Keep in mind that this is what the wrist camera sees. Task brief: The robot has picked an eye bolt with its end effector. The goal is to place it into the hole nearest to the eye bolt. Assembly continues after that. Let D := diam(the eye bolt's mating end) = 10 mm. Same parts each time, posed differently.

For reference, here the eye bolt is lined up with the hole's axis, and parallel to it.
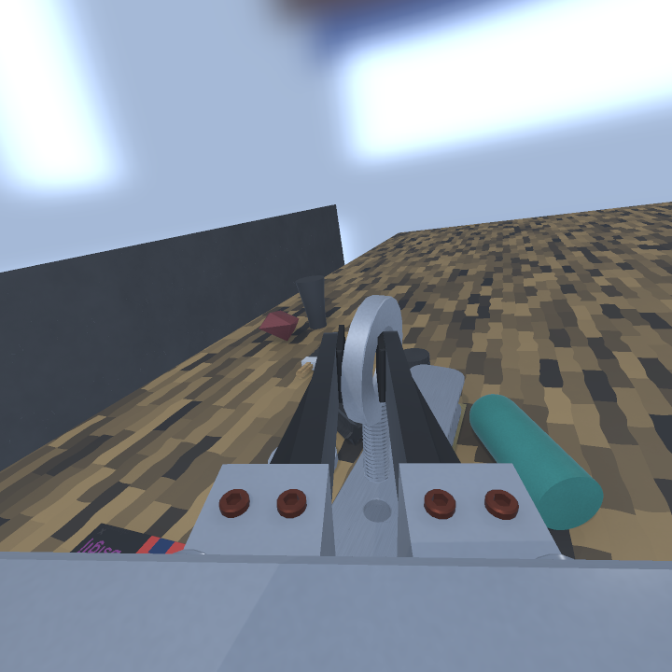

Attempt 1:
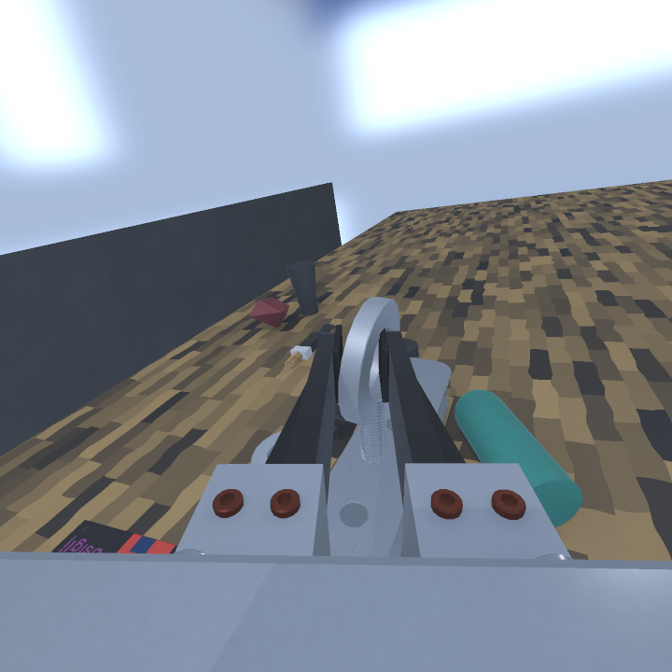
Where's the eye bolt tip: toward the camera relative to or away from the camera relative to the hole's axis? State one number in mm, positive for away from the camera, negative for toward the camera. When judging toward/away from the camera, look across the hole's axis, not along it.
13.3
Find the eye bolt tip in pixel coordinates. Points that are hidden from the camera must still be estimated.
(373, 453)
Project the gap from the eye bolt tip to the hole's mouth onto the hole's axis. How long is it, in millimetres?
18.2 mm

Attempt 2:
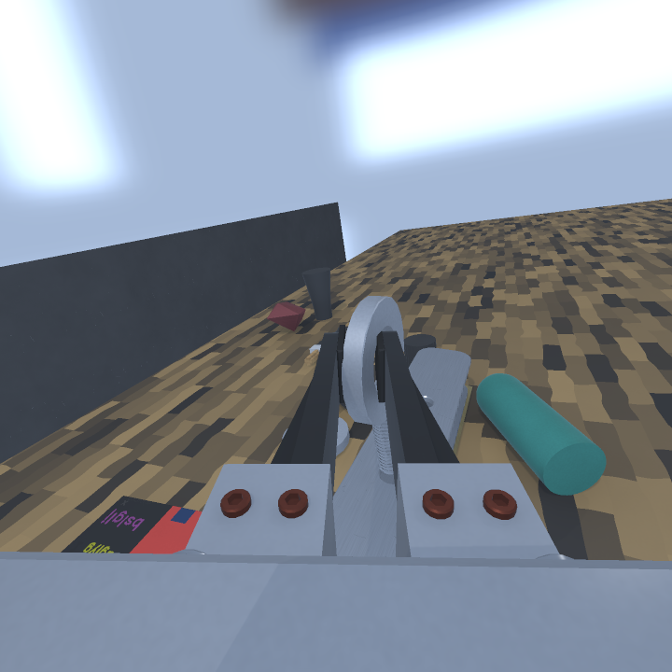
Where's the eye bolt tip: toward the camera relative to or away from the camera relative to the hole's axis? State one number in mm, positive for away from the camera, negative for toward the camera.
-8.0
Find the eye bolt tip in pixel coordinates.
(391, 464)
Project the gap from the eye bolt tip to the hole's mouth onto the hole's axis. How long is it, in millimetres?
12.1 mm

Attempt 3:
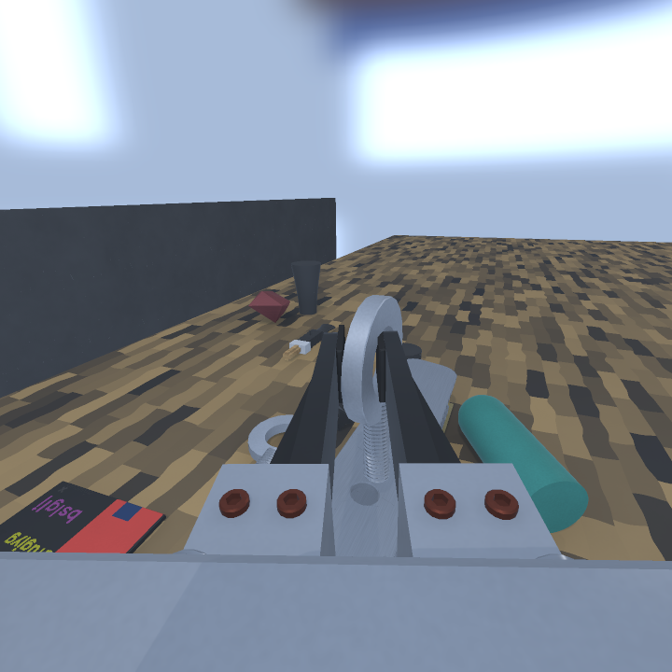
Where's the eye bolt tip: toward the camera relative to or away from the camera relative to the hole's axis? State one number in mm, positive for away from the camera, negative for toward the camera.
2.0
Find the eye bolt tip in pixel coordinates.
(376, 473)
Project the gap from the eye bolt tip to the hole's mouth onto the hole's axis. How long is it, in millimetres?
8.8 mm

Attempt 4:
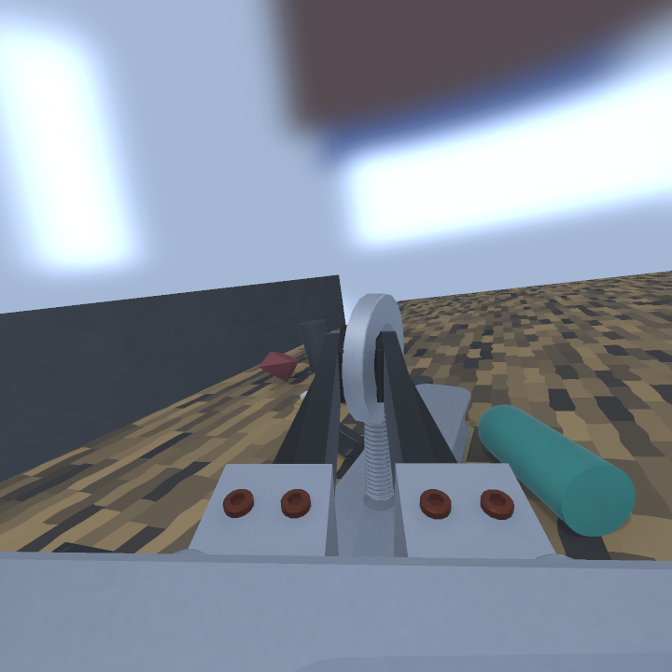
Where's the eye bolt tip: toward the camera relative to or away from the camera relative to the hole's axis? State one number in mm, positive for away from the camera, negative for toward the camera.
0.0
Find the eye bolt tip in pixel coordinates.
(379, 492)
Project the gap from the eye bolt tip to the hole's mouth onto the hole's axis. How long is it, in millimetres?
2.9 mm

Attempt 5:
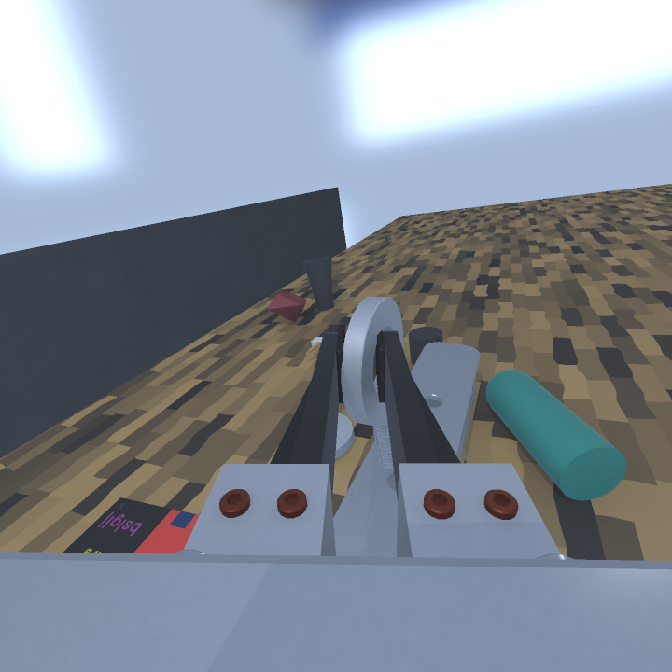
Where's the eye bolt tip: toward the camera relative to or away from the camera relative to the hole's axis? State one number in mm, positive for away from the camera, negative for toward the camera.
1.6
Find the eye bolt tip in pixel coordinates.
(391, 459)
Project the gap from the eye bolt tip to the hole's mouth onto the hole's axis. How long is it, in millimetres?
8.8 mm
